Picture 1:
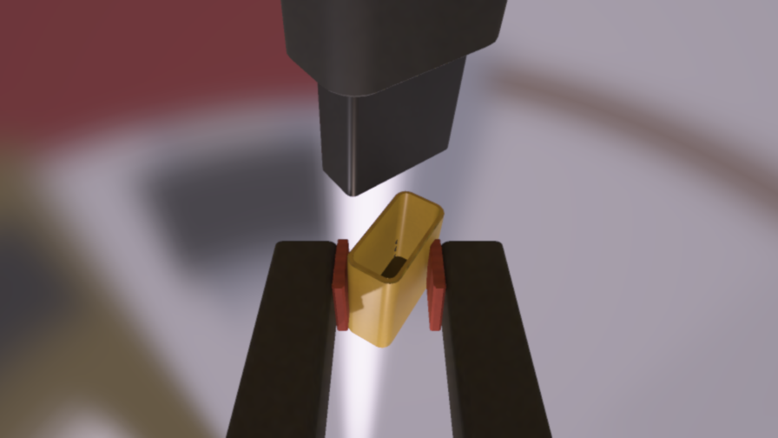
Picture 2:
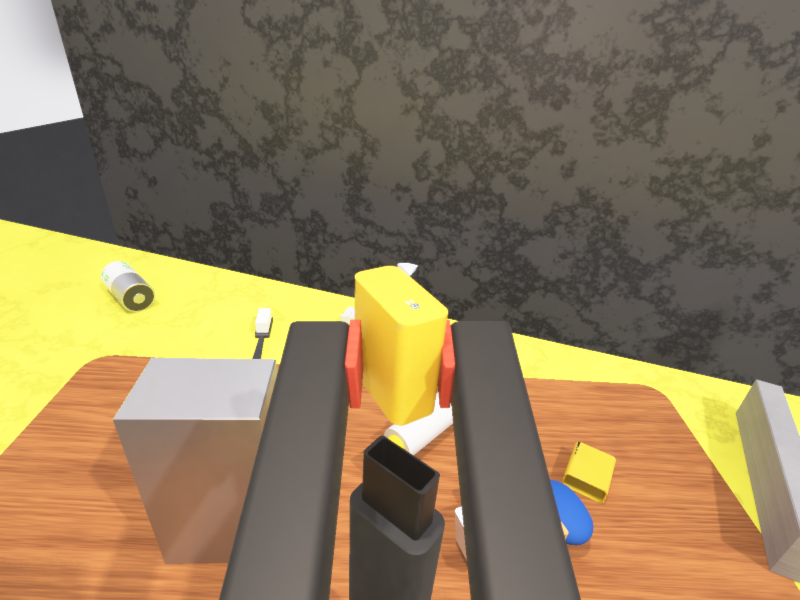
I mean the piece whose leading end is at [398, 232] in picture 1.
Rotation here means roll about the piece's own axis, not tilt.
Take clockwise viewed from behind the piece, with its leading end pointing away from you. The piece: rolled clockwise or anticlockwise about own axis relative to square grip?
anticlockwise

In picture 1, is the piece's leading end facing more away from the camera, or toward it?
toward

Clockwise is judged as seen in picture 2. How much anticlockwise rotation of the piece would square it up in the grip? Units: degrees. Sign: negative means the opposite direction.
-30

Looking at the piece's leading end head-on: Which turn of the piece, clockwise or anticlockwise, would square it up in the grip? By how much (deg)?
anticlockwise, 30°
